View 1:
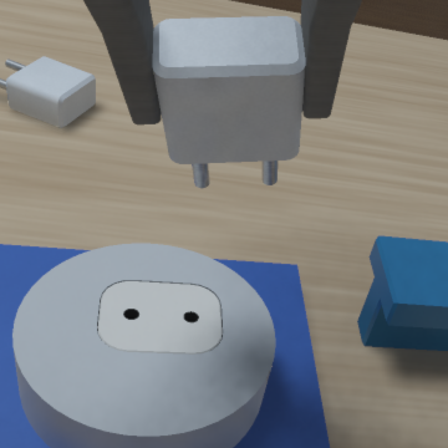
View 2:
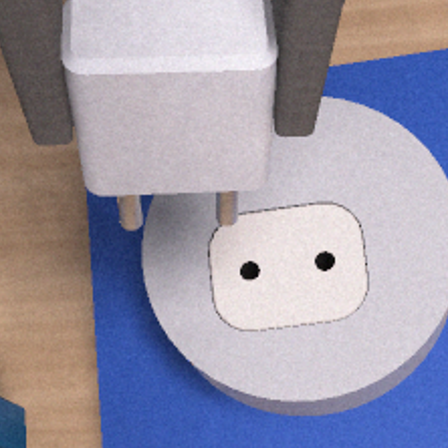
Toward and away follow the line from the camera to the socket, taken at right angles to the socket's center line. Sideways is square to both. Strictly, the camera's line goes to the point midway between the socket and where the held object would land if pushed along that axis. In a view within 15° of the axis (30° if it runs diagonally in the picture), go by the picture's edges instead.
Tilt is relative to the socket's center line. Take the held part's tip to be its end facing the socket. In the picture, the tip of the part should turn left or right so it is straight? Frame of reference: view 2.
right

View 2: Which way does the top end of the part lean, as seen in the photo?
Right

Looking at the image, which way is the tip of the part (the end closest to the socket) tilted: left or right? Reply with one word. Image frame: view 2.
left

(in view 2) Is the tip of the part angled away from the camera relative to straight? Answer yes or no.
no

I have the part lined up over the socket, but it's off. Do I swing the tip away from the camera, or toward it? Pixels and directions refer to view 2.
Away from the camera.

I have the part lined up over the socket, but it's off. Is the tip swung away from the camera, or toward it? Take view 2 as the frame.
Toward the camera.

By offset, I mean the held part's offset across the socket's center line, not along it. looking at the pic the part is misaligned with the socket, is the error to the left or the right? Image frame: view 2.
to the left

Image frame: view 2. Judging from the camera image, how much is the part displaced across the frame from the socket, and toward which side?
18.1 mm toward the left

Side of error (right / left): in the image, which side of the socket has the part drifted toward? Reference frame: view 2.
Left
